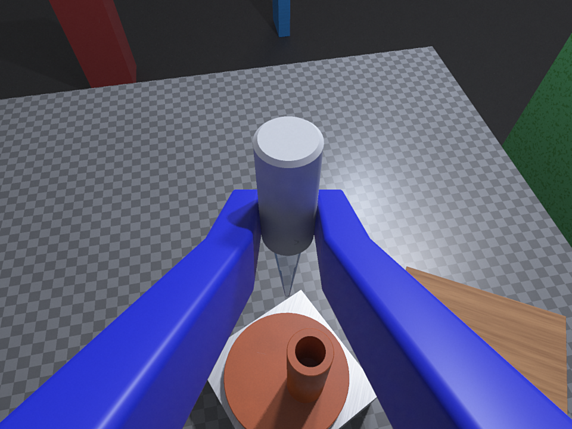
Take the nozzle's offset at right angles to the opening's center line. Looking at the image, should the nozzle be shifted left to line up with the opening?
No
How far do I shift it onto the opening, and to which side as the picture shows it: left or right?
12 mm to the right
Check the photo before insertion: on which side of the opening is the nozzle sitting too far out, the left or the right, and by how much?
The left, 12 mm
